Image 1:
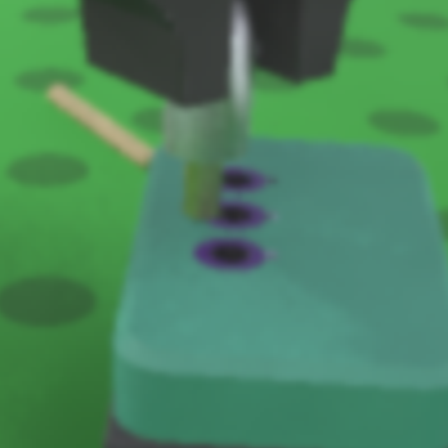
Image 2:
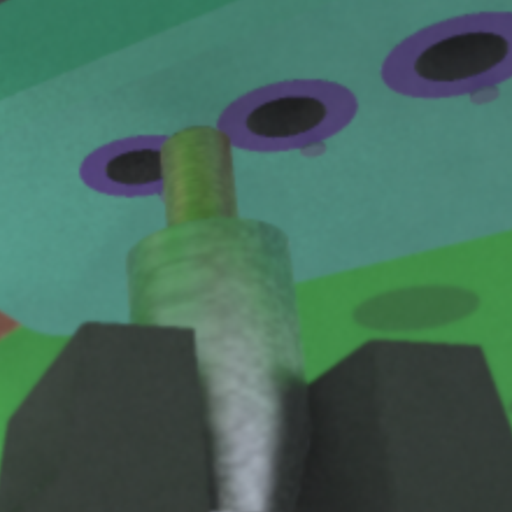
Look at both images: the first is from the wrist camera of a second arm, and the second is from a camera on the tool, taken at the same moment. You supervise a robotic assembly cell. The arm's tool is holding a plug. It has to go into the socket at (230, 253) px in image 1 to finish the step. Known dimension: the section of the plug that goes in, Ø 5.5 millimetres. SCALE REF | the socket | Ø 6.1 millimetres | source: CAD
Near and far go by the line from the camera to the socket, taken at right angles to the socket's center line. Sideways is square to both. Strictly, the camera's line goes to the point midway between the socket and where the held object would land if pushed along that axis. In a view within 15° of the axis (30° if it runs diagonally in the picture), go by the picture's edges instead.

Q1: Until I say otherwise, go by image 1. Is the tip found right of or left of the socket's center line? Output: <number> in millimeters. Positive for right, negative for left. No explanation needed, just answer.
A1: -5

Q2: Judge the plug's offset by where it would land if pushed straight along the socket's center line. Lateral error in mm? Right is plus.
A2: -5 mm

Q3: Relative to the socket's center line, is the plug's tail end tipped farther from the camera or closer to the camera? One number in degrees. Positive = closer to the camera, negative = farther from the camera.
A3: -1

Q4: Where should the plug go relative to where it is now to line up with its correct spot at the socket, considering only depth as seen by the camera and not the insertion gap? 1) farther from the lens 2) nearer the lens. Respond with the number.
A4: 2

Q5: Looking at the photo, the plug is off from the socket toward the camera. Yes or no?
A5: No

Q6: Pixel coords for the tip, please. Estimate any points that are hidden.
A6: (200, 216)

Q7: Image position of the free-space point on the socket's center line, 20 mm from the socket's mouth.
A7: (237, 122)

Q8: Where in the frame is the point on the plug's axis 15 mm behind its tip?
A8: (207, 120)

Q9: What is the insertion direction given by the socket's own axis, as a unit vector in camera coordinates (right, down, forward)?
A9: [-0.03, 0.85, 0.53]

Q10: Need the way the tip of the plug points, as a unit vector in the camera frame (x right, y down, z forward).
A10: [-0.06, 0.86, 0.51]

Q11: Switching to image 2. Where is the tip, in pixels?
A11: (194, 138)

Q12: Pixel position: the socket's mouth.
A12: (140, 167)

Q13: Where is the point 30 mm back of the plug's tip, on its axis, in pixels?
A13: (226, 478)

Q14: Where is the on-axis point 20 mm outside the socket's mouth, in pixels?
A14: (148, 368)

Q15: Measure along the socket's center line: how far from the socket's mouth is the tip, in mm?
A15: 2 mm

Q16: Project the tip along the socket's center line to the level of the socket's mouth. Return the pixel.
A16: (192, 116)

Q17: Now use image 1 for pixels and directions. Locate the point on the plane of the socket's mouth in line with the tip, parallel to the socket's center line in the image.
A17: (199, 229)

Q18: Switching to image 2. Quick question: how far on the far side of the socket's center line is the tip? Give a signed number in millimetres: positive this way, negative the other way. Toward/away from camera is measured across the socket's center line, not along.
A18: -7

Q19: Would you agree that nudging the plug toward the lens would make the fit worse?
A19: Yes
